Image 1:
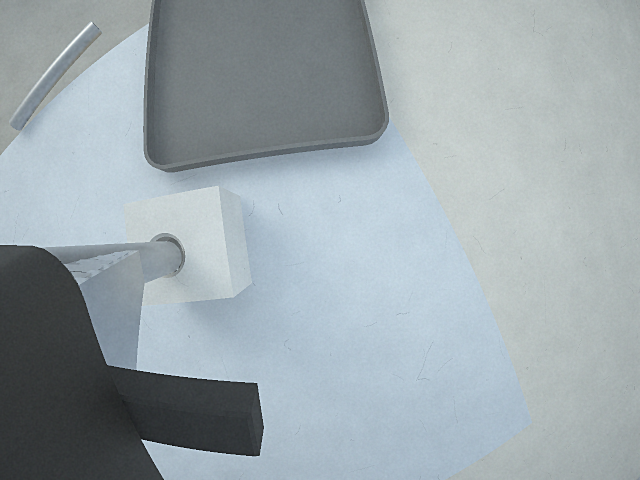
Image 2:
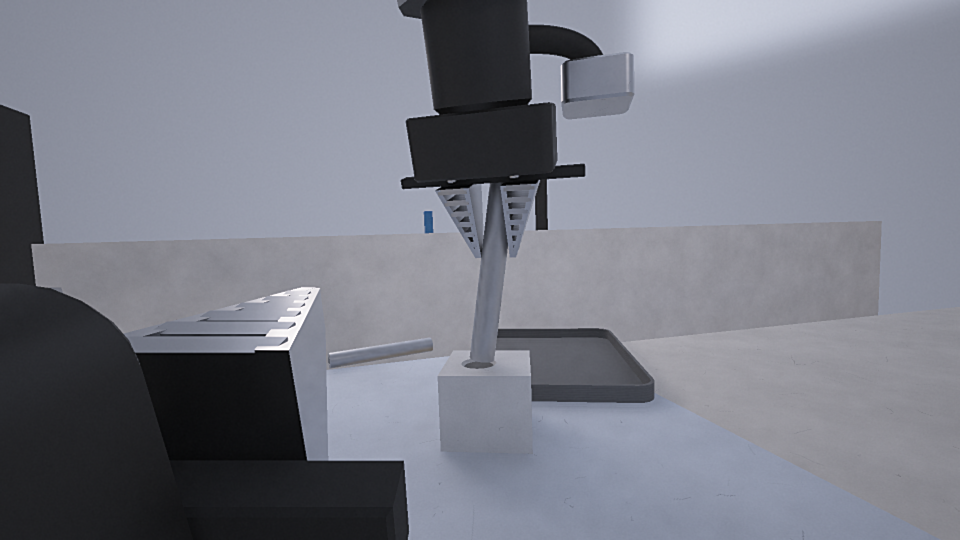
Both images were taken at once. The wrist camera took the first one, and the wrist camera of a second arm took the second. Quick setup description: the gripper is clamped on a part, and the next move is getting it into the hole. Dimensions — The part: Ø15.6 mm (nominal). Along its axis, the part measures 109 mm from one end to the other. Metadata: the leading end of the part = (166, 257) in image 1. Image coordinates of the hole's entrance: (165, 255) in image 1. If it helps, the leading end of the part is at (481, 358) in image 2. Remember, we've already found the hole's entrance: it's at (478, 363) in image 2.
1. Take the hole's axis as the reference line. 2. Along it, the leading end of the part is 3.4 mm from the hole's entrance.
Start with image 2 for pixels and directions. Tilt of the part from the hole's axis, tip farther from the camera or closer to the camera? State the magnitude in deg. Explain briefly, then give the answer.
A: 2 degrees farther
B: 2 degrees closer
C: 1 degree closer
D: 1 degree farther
If it were straight, the part would be seen about 73° from end-on
It's seen about 72° from end-on
Its back end leans 73 - 72 = 1° closer to the camera, so its tip points farther from the camera
Answer: D
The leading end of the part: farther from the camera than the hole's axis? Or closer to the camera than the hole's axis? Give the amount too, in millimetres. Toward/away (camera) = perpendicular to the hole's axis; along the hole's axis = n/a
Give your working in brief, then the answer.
Image 2: tip at (481, 358), hole at (478, 363)
Image 1: tip at (166, 257), hole at (165, 255)
Let g be the gap along the axis, d the offset away from image 2's camera, and s the offset to the right in image 2
s ≈ 2.1 mm
In image 2 it looks 2.8 mm out along the axis: 0.95 g + 0.3 d = 2.8
In image 1 it looks 1.0 mm across the axis (down is positive): -0.99 d - 0.1 s = 1.0
Solving: g = 3.3 mm, d = -1.2 mm
Answer: 1.2 mm closer
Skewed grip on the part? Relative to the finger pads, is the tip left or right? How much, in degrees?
9 degrees left
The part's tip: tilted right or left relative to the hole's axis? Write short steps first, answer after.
Tip at (481, 358)
50 mm back along its center line: (491, 280)
If it were straight, that would be at (479, 279)
The difference has a component of 11.9 px right
At about 1.62 px/mm, that's 11.9 / 1.62 = 7.3 mm
Its back end leans asin(7.3 / 50) = 8° that way, so its tip points left
Answer: left
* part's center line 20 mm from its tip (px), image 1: (152, 260)
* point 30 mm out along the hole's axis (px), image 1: (134, 260)
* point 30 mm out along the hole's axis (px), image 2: (477, 316)
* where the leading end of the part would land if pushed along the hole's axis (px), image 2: (482, 363)
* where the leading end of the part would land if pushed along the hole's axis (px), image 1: (169, 257)
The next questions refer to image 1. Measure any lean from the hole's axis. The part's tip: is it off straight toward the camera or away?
Away, by 9°.
